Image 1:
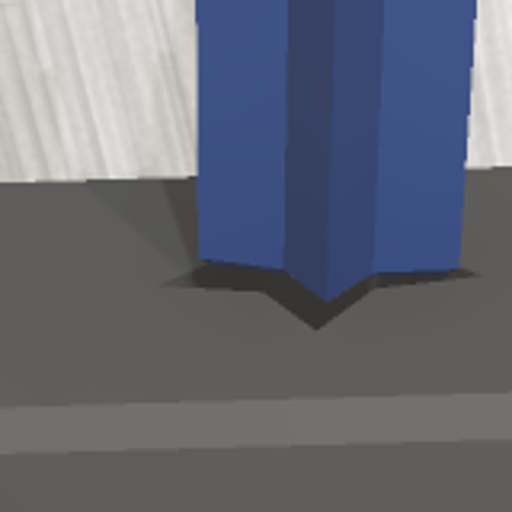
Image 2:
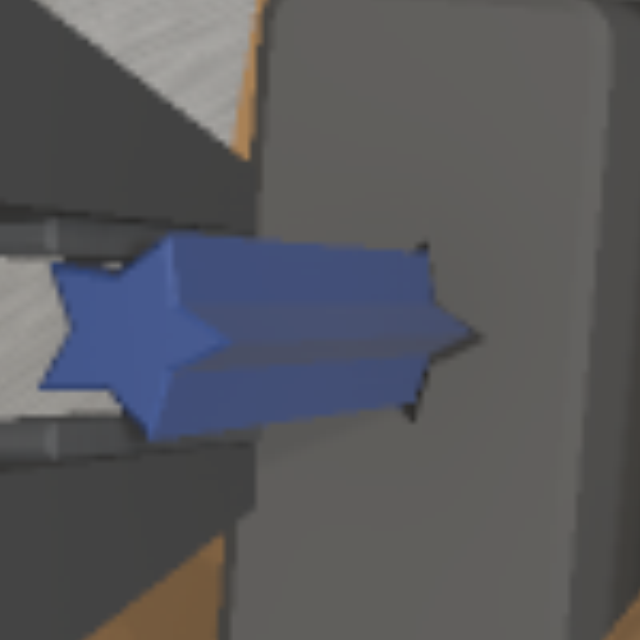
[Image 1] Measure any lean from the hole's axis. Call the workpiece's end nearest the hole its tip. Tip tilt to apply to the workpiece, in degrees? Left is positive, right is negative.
-4°
